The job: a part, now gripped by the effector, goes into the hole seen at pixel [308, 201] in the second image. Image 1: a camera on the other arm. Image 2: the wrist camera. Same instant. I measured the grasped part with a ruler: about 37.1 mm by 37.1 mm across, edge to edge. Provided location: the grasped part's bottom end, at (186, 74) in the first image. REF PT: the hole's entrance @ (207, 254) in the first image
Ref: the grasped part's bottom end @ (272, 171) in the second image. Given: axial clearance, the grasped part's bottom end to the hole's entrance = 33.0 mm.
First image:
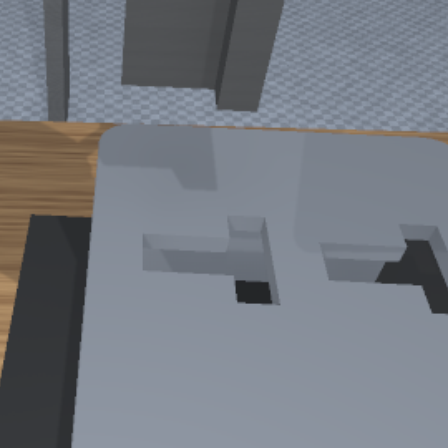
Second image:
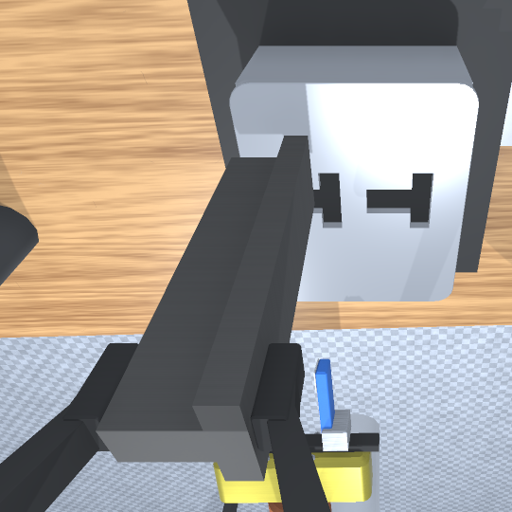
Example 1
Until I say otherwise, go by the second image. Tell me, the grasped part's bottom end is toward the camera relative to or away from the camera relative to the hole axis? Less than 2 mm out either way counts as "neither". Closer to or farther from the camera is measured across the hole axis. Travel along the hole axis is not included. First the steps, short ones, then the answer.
The second image: leading end at (272, 171), hole at (308, 201)
The first image: leading end at (186, 74), hole at (207, 254)
Let g be the gap along the axis, d the offset away from the second image's camera, and s the offset to the right in the second image
s ≈ -21.6 mm
In the second image it looks -10.4 mm out along the axis: 0.56 g + 0.83 d + 0.06 s = -10.4
In the first image it looks 48.4 mm out along the axis: 0.77 g - 0.64 d - 0.08 s = 48.4
Solving: g = 33.0 mm, d = -33.2 mm
Answer: Toward

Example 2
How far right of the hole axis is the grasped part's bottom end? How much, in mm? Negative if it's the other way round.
-21.6

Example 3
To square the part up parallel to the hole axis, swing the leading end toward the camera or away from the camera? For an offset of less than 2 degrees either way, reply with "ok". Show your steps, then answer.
If it were straight, the part would be seen about 32° from end-on
It's seen about 32° from end-on
Its back end leans 32 - 32 = 0°
Answer: ok

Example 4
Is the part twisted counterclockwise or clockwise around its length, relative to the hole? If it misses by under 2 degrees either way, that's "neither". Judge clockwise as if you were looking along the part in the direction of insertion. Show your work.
Across its leading end, its midline runs from (234, 171) to (311, 171)
Matched to the hole, that would run from (234, 171) to (311, 171)
So it's rolled about 0°
Answer: neither
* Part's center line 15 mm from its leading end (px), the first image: (194, 17)
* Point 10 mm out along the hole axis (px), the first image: (213, 227)
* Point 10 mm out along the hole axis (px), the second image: (306, 211)
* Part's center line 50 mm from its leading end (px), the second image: (251, 234)
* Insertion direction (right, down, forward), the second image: [0.00, -0.64, 0.77]
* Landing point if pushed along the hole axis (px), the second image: (283, 140)
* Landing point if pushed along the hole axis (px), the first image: (171, 175)
